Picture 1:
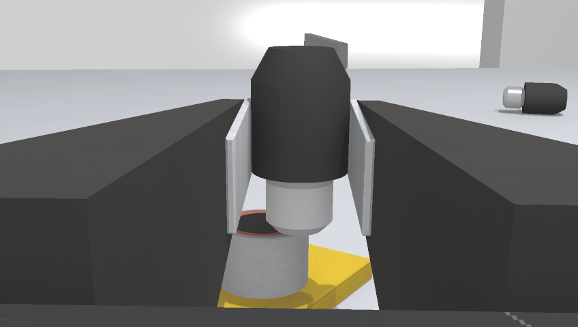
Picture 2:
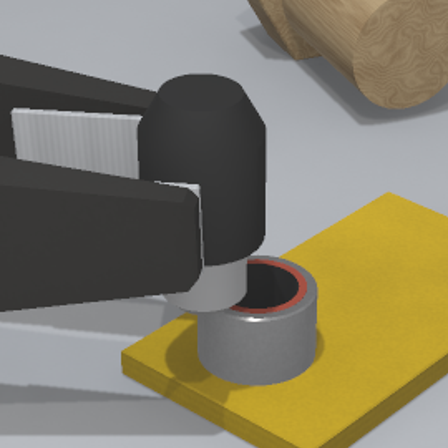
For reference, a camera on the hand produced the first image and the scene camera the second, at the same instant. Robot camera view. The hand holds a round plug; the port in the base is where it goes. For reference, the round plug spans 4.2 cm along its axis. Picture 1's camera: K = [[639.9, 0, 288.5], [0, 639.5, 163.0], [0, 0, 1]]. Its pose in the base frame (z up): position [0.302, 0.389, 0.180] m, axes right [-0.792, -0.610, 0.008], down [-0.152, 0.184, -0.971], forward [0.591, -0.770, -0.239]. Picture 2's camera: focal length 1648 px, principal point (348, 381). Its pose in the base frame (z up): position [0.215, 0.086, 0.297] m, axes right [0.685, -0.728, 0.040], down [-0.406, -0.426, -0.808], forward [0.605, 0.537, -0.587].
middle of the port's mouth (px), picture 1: (263, 222)
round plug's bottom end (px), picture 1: (298, 227)
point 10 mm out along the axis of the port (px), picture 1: (263, 184)
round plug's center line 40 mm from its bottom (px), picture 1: (301, 55)
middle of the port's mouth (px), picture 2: (257, 285)
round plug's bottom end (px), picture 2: (204, 298)
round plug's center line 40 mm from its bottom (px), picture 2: (201, 101)
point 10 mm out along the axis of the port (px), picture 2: (257, 240)
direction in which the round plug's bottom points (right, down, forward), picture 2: [-0.04, 0.81, 0.59]
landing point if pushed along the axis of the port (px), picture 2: (204, 307)
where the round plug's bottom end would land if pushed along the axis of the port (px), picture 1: (298, 235)

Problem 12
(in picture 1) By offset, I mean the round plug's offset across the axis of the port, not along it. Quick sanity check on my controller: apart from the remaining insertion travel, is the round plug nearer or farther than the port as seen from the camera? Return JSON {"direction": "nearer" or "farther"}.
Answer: {"direction": "nearer"}

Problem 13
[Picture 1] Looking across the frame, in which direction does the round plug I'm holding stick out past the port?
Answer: To the right.

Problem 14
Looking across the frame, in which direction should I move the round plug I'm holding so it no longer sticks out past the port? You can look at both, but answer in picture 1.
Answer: To the left.
